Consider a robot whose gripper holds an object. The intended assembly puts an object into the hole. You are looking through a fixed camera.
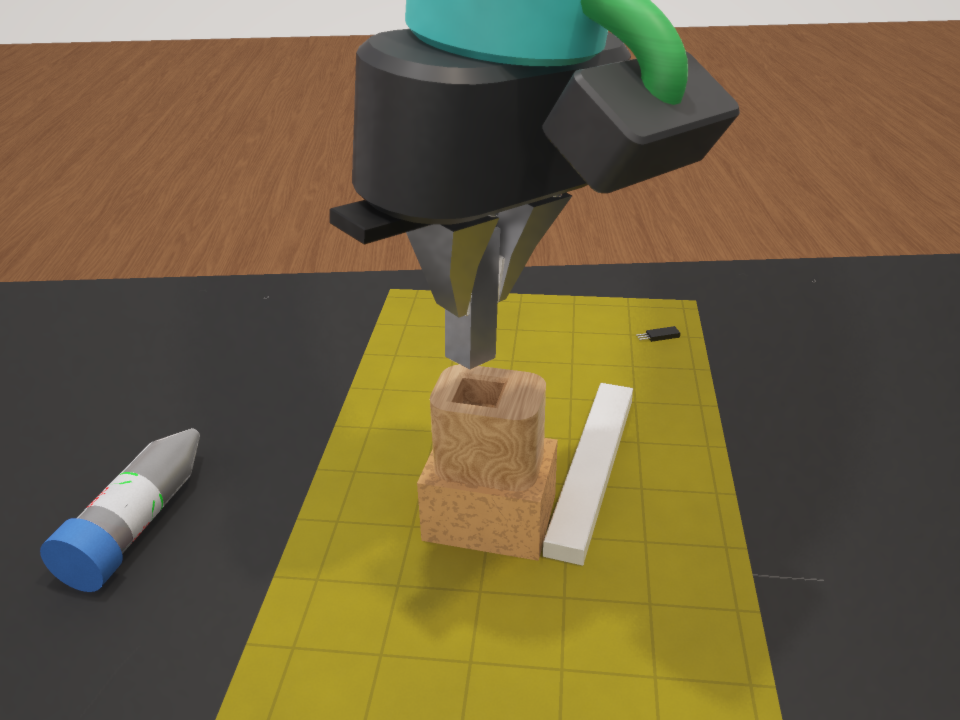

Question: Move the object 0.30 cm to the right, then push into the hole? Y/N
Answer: No. Swing the object's back end 2.5° to the left and 5.3° toward the viewer, pivoting on its bottom. Roll it 31.4° anticlockwise, as seen from its back end. Then make that move, and slide it straight in.
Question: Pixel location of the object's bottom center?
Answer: (470,358)
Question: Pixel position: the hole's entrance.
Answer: (478,389)
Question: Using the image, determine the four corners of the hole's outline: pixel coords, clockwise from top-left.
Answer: (462,374), (504,380), (494,405), (450,399)
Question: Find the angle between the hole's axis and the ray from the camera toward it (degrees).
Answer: 54.5°
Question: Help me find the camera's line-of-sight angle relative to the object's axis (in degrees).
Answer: 61.9°
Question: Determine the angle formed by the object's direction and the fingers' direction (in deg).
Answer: 7.4°
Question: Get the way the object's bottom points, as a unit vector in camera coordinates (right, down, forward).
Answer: [-0.02, 0.88, 0.47]
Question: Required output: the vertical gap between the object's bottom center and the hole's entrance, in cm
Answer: 1.70 cm
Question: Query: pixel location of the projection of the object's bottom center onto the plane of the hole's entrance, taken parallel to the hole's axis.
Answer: (471,391)
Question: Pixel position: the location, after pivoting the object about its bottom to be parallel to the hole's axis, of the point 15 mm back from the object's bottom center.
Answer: (469,328)
